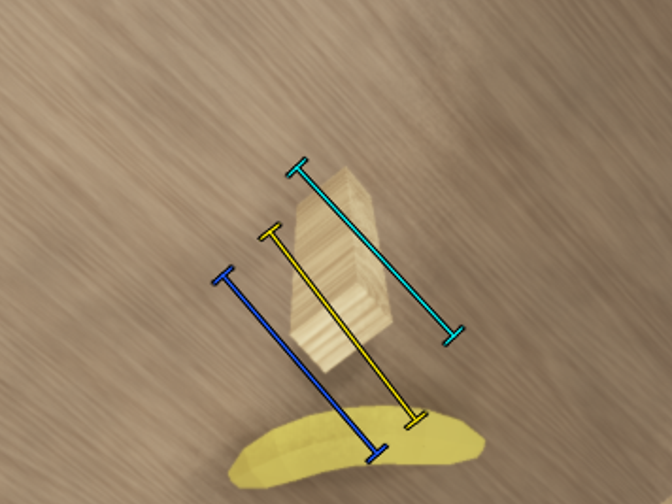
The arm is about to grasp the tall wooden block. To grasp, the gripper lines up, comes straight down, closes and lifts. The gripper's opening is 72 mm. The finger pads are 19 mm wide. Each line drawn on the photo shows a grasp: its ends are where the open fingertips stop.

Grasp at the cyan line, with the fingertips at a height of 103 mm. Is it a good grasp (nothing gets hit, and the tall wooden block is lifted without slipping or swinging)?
Yes
